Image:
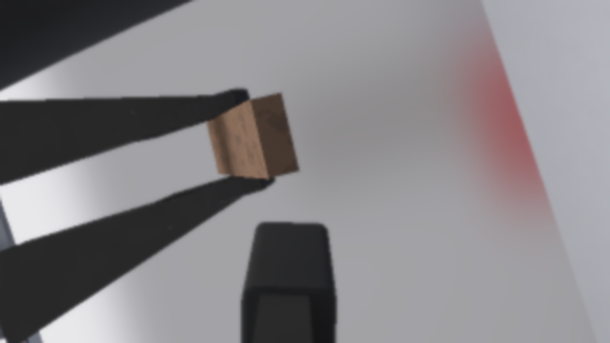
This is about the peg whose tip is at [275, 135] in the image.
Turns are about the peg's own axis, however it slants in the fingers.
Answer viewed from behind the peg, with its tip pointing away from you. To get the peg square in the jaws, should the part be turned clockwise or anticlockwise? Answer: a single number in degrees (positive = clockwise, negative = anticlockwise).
4
